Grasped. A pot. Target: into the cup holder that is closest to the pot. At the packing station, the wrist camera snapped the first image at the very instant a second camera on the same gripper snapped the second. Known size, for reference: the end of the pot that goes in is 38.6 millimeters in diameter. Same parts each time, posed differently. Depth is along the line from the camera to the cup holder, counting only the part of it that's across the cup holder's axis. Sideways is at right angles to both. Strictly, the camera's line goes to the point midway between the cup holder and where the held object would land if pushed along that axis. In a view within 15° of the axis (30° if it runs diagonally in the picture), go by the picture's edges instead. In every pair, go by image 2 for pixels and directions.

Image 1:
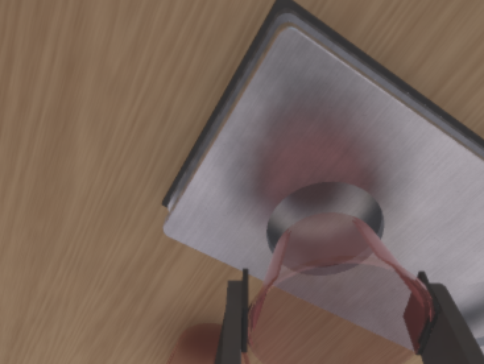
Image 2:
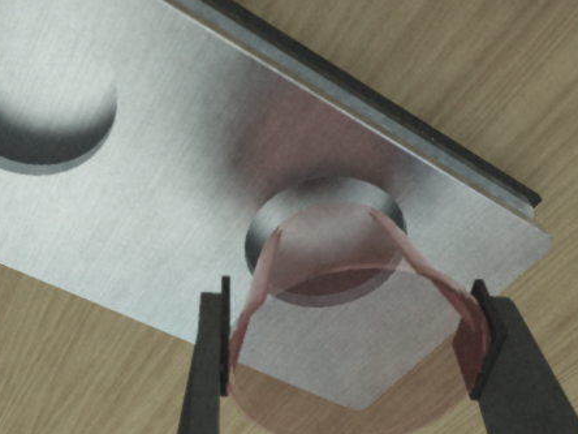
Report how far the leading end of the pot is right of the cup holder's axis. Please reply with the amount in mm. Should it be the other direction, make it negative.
1
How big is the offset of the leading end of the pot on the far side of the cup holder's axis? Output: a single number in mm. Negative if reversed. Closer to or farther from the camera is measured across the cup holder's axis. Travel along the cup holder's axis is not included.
-2
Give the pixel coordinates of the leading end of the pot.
[331, 263]
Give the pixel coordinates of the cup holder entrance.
[325, 247]
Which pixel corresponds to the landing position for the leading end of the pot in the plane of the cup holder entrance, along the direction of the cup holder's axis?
[327, 240]

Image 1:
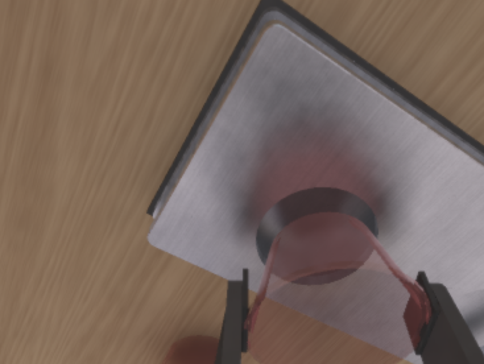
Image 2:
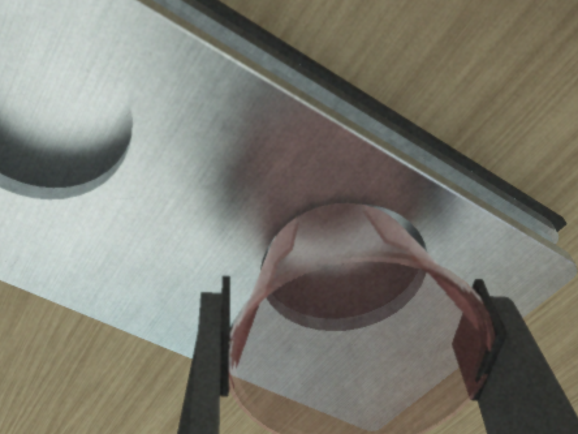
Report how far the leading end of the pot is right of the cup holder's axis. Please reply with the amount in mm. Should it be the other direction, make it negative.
-1
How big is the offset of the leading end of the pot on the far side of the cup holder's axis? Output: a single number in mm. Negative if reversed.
-5
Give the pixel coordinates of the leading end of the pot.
[338, 266]
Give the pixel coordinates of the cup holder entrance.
[342, 272]
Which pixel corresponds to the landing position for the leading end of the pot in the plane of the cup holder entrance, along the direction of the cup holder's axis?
[337, 260]

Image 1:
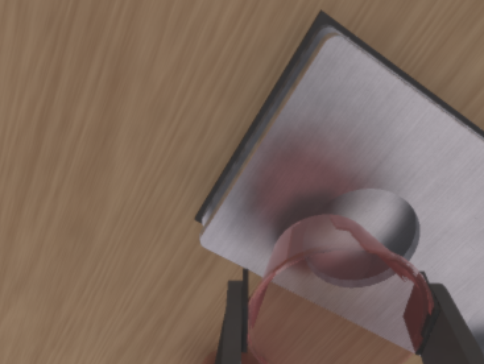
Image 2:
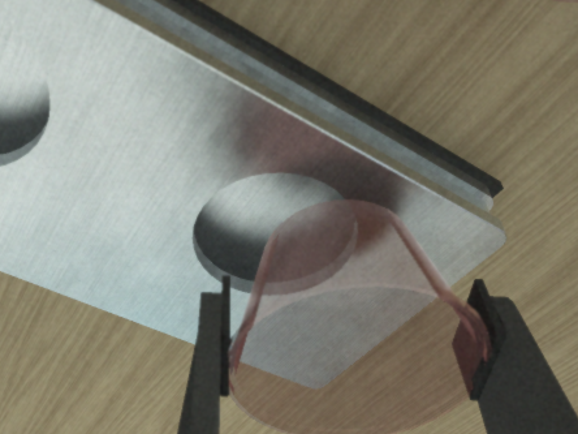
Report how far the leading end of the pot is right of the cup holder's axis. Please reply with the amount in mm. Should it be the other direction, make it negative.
16
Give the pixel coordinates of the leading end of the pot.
[337, 257]
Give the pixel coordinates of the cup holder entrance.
[274, 239]
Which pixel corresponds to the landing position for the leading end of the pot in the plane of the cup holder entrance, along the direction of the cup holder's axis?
[333, 233]

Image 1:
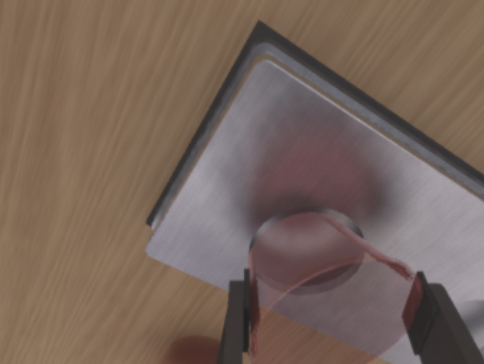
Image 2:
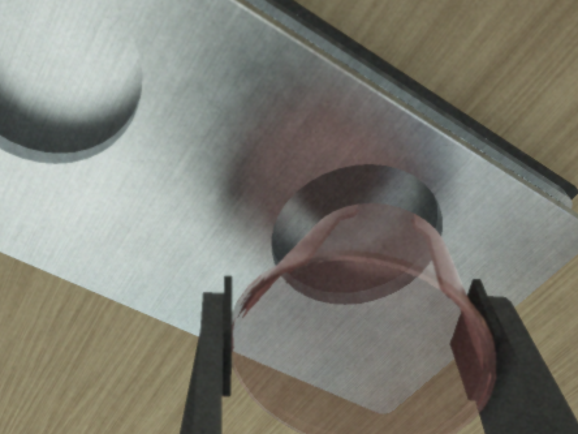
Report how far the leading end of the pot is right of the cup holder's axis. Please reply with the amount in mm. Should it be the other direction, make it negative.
2
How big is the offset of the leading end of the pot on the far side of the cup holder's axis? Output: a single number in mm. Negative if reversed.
6
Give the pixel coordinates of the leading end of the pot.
[373, 267]
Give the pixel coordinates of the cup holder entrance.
[355, 240]
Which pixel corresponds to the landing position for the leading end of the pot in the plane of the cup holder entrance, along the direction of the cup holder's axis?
[369, 254]

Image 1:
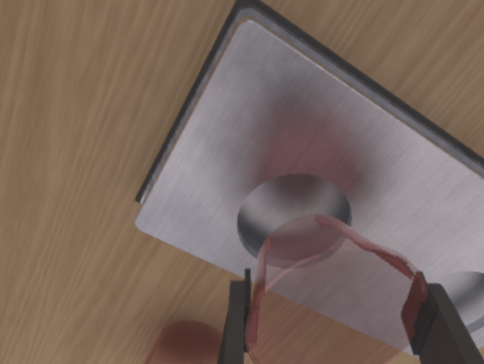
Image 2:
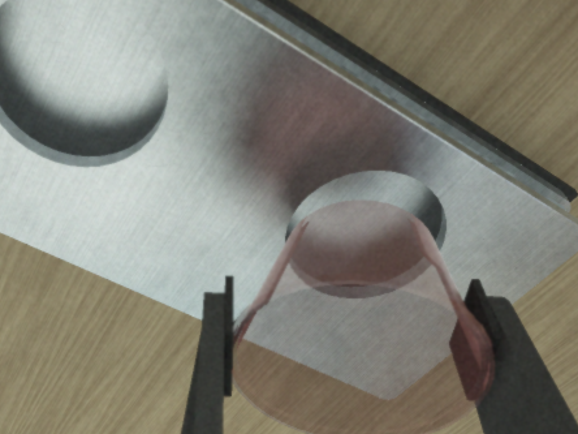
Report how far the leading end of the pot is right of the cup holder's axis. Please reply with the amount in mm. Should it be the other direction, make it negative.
-3
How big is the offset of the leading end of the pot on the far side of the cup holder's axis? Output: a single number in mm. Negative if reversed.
-6
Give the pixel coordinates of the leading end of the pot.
[358, 258]
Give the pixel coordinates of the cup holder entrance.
[364, 239]
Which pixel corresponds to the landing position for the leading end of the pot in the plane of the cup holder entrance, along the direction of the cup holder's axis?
[351, 224]
